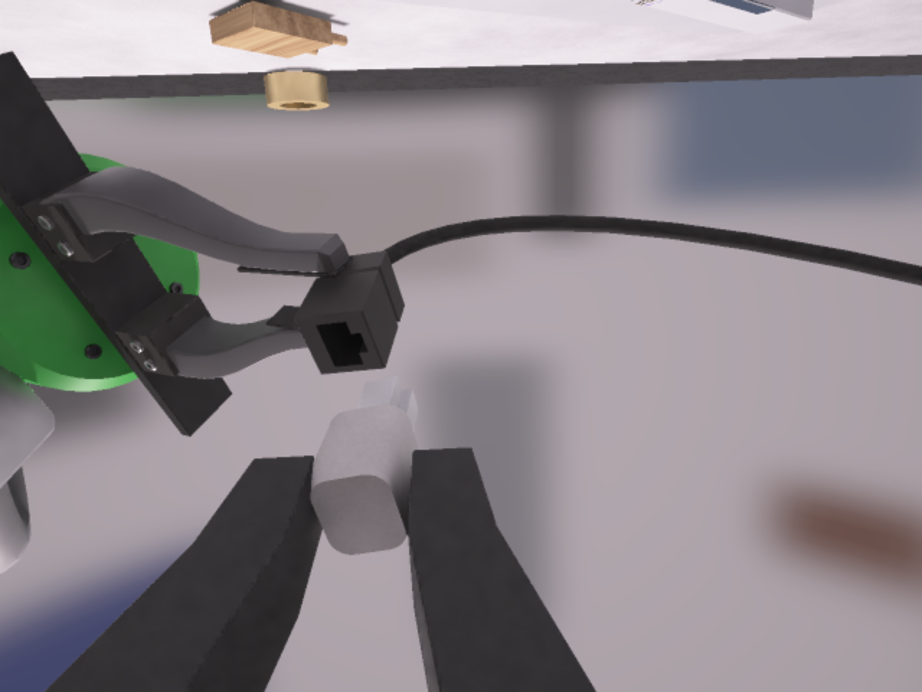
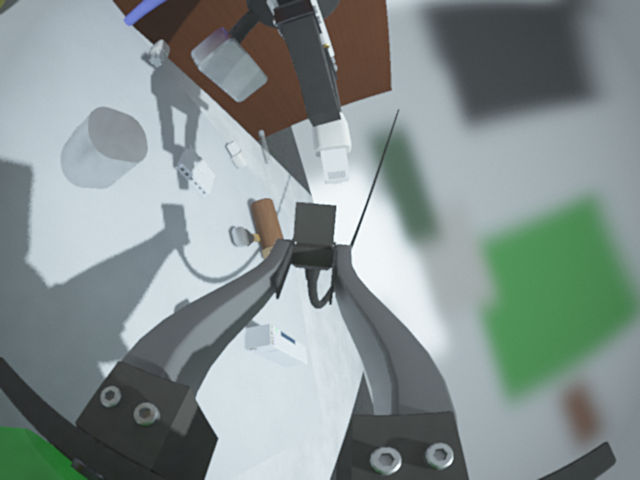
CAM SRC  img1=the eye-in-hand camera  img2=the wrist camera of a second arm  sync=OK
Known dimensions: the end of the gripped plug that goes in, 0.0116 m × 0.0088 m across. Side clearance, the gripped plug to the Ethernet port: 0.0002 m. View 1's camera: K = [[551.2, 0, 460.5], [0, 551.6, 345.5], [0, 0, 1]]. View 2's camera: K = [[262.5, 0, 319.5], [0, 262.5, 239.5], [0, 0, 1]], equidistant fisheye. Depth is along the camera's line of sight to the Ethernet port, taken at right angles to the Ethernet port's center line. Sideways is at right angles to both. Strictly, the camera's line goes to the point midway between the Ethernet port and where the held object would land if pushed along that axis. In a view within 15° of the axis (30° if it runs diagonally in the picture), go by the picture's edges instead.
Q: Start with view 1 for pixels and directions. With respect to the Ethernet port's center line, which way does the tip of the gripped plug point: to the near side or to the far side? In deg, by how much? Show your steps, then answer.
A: If it were straight, the gripped plug would be seen about 47° from end-on
It's seen about 33° from end-on
Its rear end leans 47 - 33 = 14° to the near side, so its tip points to the far side
Answer: 14 degrees to the far side
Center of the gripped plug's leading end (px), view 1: (389, 402)
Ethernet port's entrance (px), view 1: (340, 345)
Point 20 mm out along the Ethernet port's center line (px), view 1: (312, 411)
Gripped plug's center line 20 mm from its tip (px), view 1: (373, 463)
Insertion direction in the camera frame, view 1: [0.10, -0.63, 0.77]
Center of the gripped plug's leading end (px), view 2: (337, 181)
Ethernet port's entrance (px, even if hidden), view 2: (317, 203)
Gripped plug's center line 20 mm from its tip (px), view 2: (331, 141)
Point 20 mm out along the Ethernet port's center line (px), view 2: (321, 157)
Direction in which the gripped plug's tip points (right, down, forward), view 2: [0.13, 0.99, -0.03]
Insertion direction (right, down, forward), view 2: [-0.08, 0.99, 0.11]
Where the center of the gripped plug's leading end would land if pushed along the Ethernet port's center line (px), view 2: (335, 205)
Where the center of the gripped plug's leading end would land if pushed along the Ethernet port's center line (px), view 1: (400, 365)
